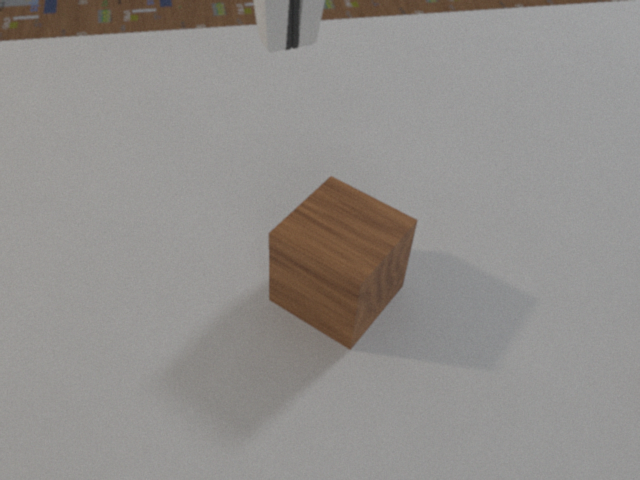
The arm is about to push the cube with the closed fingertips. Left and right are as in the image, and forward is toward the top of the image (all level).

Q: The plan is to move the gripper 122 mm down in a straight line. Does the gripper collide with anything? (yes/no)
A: yes
